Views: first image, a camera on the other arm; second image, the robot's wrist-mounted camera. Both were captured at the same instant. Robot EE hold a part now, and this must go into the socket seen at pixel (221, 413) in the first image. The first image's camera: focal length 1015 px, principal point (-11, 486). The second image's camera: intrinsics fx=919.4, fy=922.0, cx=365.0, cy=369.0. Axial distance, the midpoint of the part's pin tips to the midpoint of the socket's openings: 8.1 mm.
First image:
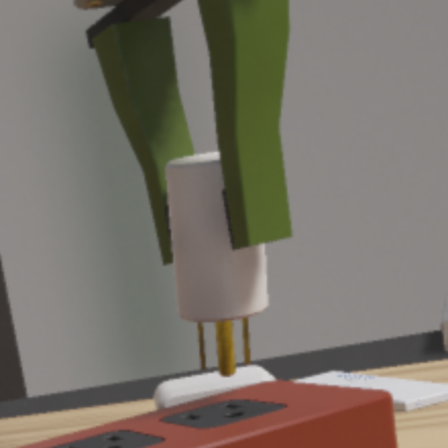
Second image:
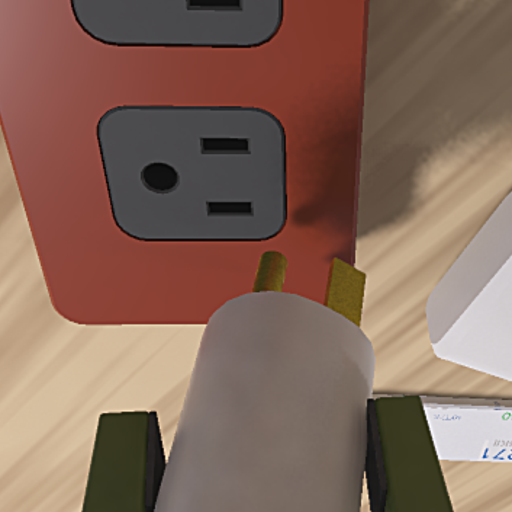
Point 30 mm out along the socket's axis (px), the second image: (183, 307)
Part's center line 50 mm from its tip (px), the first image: (214, 193)
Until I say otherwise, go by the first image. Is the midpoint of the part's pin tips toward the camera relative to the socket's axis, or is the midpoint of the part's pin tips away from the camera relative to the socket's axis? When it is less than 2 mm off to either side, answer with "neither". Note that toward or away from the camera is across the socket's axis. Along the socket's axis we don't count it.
Away
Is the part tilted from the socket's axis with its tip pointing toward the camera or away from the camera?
Away
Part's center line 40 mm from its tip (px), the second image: (268, 464)
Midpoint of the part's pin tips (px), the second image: (303, 275)
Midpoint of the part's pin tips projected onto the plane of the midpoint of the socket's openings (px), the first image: (230, 396)
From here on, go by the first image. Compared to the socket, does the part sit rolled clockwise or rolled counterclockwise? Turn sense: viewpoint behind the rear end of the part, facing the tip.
Clockwise
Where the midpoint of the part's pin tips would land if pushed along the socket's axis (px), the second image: (303, 244)
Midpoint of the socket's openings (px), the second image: (196, 178)
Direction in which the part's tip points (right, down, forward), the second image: [0.08, -0.74, 0.66]
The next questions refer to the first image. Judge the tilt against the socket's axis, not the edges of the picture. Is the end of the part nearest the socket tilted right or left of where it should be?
left
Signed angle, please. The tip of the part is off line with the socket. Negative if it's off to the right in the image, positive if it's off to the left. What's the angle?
4°
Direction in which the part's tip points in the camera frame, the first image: [0.15, 0.92, 0.36]
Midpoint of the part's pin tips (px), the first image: (226, 369)
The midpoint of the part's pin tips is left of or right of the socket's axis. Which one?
Right
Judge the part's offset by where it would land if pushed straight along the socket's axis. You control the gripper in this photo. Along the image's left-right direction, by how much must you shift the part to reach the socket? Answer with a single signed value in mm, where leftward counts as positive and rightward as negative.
+3.1 mm
